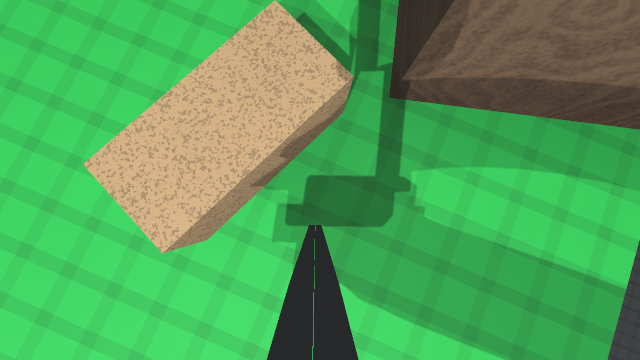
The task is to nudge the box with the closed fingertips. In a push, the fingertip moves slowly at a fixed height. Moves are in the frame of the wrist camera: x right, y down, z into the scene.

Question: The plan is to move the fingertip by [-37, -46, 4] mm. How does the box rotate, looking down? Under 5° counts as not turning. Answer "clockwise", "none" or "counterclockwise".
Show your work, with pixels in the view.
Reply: The push goes from [315, 229] to [250, 147].
In the view, it goes mostly up.
The center of mass is at [237, 133].
The push's line passes through the center of mass.
Pushing up, through the center of mass, slides it with almost no turn.
Answer: none
